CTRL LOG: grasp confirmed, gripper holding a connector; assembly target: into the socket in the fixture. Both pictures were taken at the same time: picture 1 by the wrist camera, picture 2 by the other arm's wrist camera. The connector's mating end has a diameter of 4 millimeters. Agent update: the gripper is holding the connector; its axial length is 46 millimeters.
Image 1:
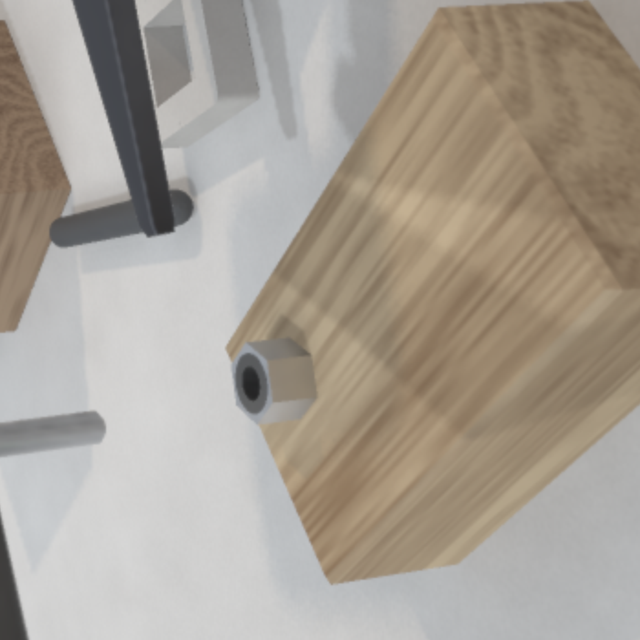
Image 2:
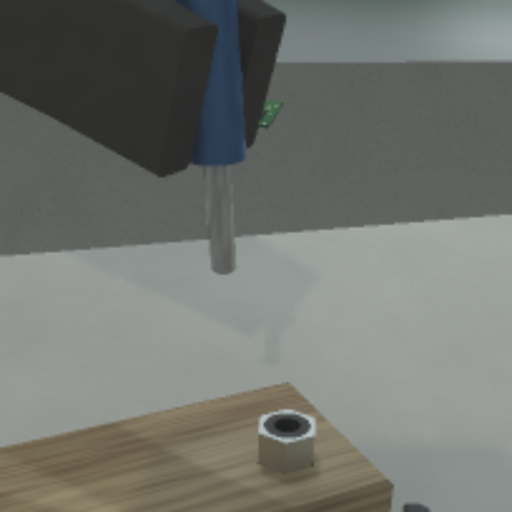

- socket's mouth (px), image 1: [251, 383]
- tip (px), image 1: [100, 426]
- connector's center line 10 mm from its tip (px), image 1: [23, 437]
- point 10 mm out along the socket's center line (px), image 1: [181, 391]
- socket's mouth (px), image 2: [287, 425]
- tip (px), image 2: [224, 271]
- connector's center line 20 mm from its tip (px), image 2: [215, 144]
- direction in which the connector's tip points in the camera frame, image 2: [-0.01, 0.85, 0.53]
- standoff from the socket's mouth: 26.5 mm
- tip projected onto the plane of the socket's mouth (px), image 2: [224, 413]
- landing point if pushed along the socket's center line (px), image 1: [299, 401]

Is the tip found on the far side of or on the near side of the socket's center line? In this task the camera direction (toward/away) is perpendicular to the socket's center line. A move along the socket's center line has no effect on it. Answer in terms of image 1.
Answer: near side

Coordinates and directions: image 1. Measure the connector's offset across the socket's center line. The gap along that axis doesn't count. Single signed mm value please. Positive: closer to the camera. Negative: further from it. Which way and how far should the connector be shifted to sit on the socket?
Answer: -10.9

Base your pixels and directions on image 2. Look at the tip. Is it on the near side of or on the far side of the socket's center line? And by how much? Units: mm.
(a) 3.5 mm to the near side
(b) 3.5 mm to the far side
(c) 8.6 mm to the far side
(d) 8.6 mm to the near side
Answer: b

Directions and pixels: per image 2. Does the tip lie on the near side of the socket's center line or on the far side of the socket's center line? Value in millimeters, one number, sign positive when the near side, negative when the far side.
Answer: -3.5
